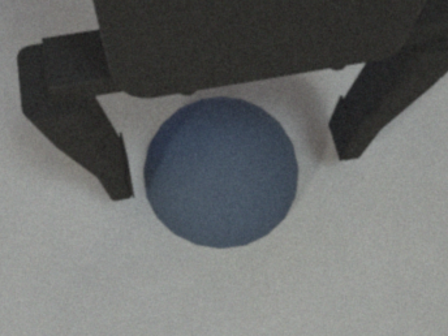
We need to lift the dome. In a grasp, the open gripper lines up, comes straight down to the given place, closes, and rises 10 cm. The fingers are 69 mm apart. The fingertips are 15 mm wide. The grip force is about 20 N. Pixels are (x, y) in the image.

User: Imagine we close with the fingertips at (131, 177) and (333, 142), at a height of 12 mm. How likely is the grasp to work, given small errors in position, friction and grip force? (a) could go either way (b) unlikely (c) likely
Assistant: a
